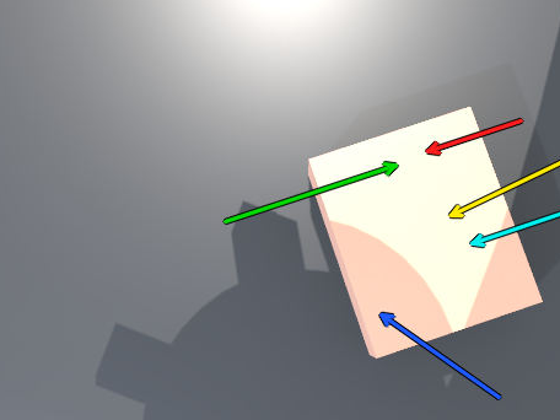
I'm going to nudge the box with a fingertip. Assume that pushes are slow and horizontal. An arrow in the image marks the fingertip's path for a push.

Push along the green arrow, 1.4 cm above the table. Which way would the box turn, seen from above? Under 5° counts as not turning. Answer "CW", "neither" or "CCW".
CW
